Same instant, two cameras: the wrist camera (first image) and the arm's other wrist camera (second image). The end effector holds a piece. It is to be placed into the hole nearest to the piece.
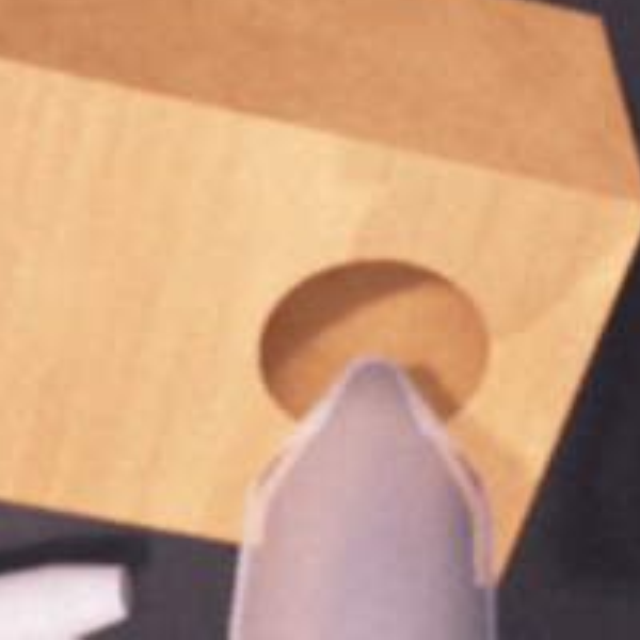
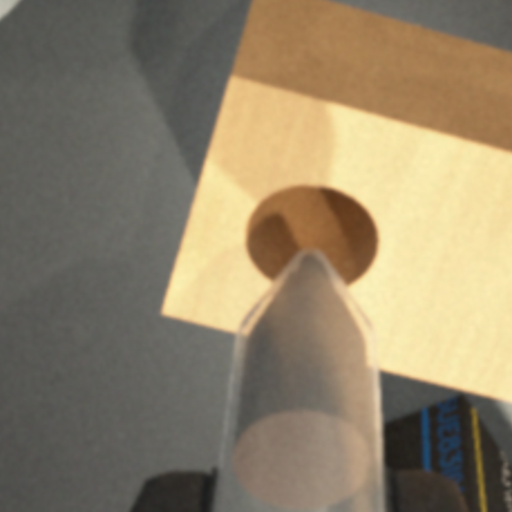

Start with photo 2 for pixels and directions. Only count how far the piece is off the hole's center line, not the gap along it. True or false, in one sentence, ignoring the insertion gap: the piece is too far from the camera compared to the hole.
True, it is too far from the camera.
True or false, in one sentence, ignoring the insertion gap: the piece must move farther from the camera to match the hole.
False, it must not move farther from the camera.
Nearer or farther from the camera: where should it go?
nearer
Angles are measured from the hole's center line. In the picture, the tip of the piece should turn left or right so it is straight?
right
